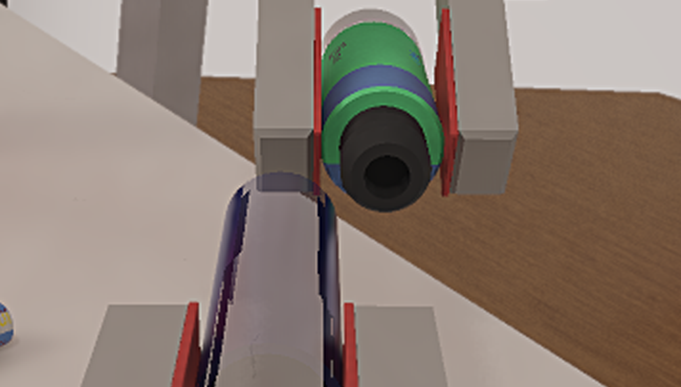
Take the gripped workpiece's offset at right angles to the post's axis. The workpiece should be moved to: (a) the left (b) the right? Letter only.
b
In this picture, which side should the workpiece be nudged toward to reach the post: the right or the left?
It should be nudged toward the right.
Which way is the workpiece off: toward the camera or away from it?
Away from the camera, 6.2 mm.
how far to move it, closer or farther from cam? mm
closer, 6.2 mm
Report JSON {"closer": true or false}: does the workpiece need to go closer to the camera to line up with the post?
{"closer": true}
